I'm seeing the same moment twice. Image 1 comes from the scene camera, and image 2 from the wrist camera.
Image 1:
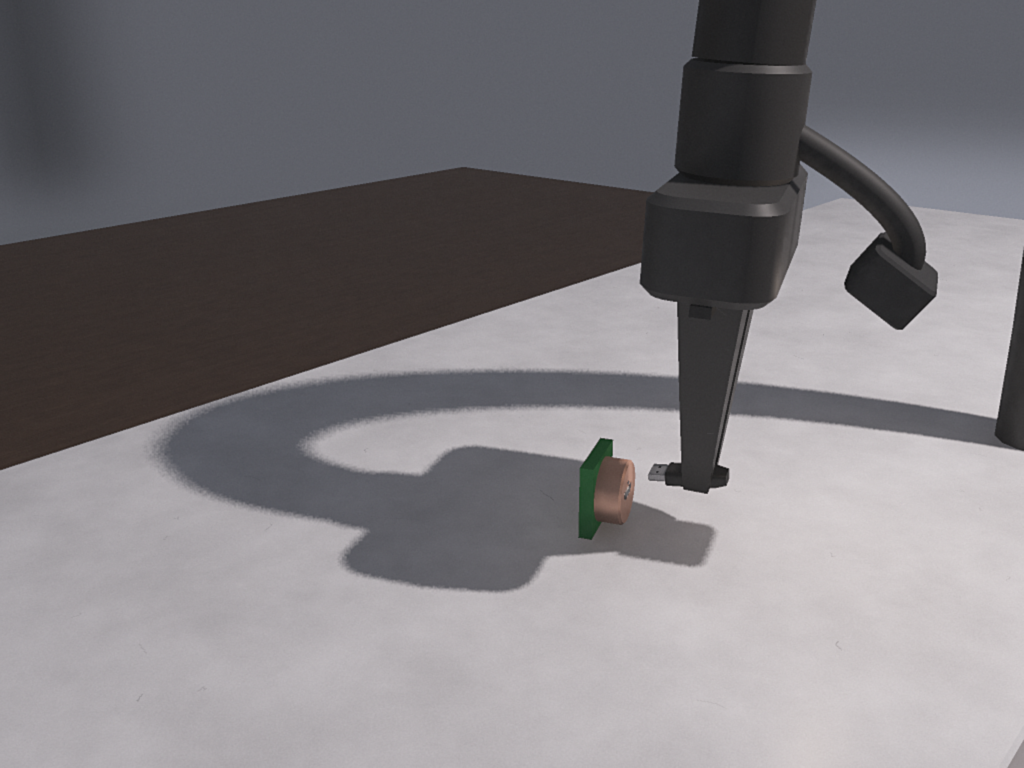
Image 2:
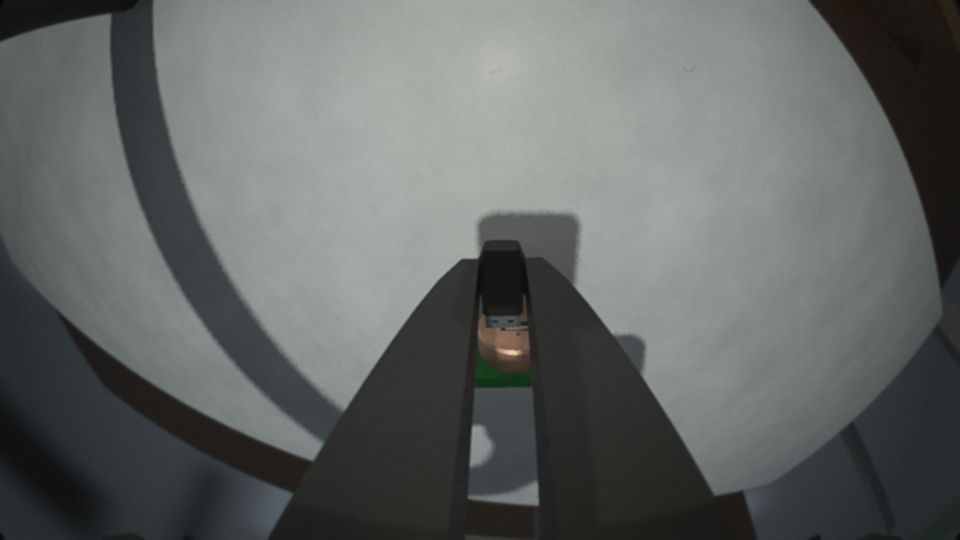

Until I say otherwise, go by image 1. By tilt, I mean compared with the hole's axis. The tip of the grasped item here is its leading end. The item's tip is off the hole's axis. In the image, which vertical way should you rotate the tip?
Up
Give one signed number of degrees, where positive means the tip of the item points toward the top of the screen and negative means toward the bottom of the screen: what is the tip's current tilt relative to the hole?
-5
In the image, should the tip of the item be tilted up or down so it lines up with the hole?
up
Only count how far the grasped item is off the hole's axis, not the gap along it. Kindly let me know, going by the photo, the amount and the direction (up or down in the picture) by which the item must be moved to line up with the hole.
Down, 11.4 mm
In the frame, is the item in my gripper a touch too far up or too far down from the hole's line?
up
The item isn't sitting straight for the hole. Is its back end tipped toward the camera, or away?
Toward
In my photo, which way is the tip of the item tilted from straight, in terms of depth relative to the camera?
Away from the camera
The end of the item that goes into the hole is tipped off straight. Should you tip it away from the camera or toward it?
toward
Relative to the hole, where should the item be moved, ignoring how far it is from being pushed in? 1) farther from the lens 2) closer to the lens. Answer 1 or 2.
2
